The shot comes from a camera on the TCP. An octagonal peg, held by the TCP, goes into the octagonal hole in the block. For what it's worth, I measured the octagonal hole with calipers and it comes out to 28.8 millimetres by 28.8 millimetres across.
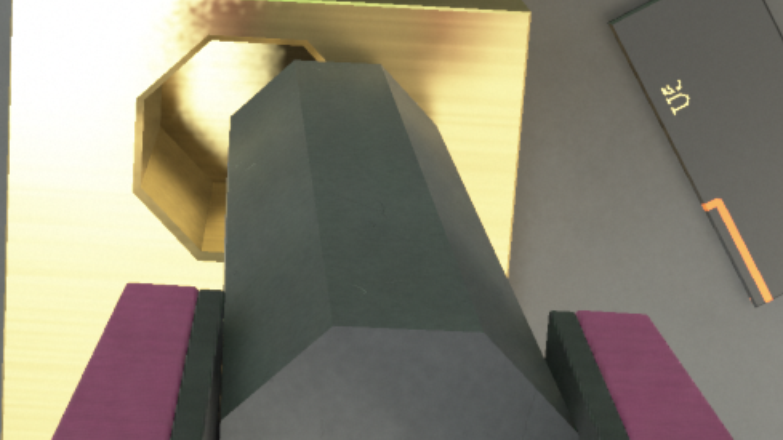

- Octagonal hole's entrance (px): [251, 152]
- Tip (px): [331, 162]
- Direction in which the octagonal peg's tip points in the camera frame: [-0.02, -0.18, 0.98]

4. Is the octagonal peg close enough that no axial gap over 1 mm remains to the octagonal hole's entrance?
Yes
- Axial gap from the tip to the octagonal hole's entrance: 0.6 mm
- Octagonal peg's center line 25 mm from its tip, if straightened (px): [336, 229]
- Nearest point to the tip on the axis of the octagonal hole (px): [251, 153]
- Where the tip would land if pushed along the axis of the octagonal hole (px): [331, 161]

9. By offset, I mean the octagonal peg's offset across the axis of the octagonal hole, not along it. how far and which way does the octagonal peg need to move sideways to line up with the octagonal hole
10.4 mm left

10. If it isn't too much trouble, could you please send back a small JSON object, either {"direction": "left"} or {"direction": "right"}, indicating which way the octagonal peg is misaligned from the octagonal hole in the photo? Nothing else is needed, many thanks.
{"direction": "right"}

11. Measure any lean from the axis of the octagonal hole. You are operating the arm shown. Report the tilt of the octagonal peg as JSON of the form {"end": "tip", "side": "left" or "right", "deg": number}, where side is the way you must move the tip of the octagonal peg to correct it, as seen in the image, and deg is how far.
{"end": "tip", "side": "right", "deg": 2}

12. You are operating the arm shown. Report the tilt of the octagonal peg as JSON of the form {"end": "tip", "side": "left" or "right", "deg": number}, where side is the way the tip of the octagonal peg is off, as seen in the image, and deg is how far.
{"end": "tip", "side": "left", "deg": 2}

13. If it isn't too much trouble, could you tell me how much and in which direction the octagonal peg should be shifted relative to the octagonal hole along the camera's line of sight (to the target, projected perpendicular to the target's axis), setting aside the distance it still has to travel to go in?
1.1 mm toward the camera

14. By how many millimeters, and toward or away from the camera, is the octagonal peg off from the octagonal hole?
1.1 mm away from the camera.
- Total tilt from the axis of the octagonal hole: 2°
